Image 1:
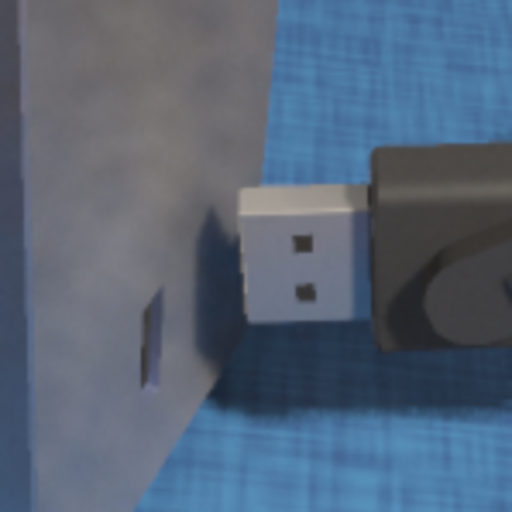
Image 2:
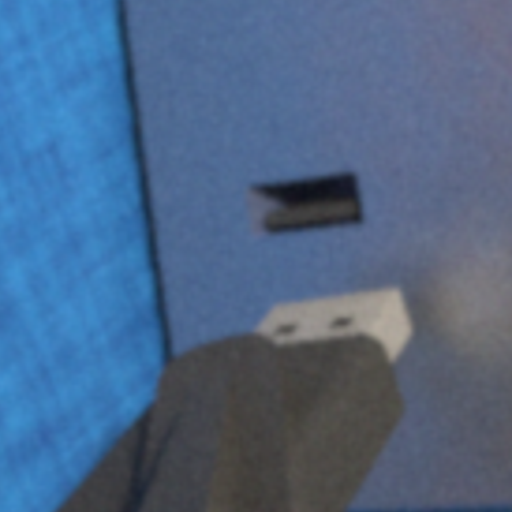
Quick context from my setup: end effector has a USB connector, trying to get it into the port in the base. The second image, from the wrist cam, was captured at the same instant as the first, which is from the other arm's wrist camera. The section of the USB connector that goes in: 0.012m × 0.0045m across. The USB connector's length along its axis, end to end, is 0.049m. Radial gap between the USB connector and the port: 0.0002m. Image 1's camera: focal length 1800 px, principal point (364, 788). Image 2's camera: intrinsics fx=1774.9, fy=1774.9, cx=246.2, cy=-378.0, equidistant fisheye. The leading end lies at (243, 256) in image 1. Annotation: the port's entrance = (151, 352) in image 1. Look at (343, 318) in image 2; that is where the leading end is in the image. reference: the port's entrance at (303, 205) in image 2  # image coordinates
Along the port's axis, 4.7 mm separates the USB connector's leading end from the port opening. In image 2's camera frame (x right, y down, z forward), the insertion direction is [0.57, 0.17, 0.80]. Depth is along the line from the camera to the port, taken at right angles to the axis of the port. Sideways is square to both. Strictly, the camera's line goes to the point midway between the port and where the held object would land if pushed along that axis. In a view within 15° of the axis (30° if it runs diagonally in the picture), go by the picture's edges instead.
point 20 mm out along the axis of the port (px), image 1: (355, 416)
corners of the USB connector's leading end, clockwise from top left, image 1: (238, 186), (248, 296), (247, 324), (237, 213)
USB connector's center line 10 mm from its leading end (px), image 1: (350, 253)
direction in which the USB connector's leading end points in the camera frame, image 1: [-1.00, 0.03, 0.00]
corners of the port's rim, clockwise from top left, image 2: (244, 186), (356, 170), (364, 224), (252, 237)
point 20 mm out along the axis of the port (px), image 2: (170, 228)
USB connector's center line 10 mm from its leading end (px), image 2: (304, 373)
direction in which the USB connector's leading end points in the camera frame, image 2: [0.37, -0.12, 0.92]
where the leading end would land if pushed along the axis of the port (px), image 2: (370, 310)
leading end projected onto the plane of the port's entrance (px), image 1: (196, 242)
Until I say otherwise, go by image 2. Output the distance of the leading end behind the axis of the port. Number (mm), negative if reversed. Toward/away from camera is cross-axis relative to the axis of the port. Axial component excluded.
-4.4
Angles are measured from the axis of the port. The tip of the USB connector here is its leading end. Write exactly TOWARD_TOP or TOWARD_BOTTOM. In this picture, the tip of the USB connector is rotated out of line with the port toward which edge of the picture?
TOWARD_TOP
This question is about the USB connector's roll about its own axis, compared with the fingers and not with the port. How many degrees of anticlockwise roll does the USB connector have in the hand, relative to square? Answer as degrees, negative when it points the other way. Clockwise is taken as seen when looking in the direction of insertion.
0
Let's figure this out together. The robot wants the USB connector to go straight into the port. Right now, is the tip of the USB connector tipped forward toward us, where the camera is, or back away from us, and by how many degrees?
Back away from us, 7 degrees.
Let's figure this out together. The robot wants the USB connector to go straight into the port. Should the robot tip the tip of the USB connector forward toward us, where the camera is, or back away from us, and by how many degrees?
Forward toward us, 7 degrees.
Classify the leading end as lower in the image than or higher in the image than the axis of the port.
lower
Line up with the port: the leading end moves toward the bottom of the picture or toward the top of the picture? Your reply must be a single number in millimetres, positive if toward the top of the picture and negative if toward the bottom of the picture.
10.9
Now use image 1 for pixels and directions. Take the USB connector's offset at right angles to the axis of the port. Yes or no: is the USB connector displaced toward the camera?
No
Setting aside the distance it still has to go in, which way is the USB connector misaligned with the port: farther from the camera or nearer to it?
Farther
